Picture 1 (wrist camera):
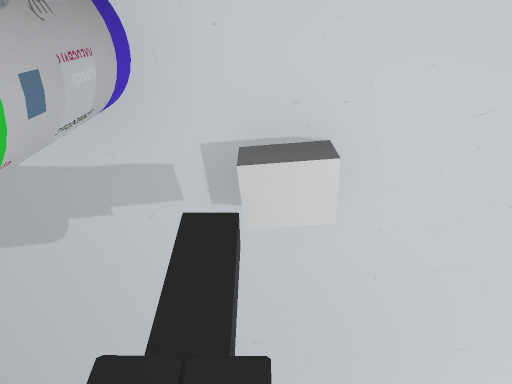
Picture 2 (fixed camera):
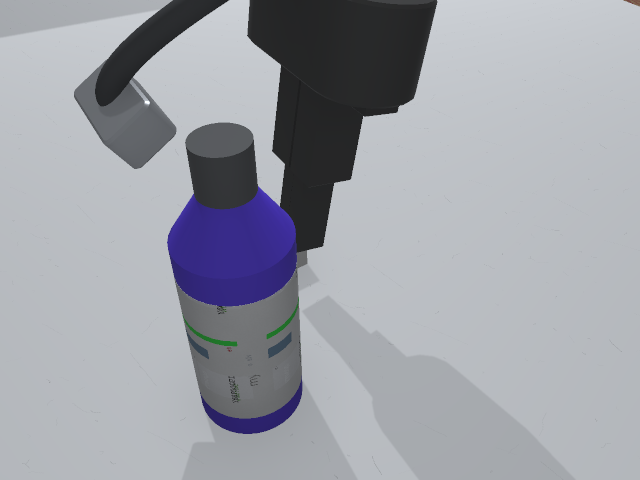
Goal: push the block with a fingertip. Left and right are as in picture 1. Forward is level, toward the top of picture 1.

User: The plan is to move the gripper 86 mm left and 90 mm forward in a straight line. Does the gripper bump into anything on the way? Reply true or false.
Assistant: true
